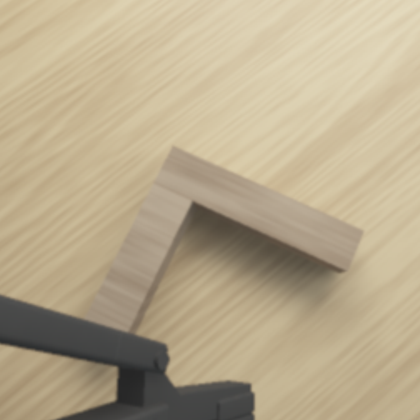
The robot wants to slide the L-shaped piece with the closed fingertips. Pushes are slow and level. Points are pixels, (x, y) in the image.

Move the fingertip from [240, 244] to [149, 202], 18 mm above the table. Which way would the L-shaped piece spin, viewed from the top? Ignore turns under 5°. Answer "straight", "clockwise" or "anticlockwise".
straight

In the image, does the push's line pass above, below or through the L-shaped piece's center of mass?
Through it

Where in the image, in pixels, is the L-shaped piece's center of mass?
[209, 232]
